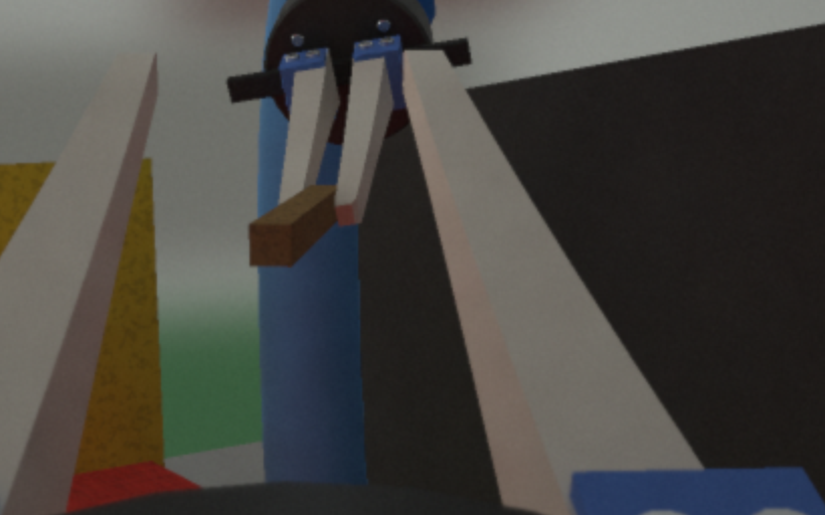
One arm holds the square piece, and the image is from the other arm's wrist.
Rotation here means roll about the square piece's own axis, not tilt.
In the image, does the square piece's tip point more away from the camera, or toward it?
Toward
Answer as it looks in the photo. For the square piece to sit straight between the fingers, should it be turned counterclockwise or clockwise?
Counterclockwise
